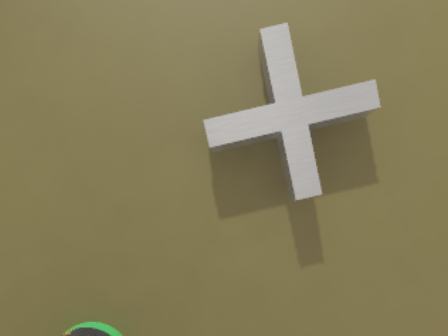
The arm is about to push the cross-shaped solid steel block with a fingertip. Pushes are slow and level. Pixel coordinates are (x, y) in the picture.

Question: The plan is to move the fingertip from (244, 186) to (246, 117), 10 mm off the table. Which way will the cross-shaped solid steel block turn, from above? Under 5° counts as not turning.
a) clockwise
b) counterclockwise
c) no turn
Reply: a
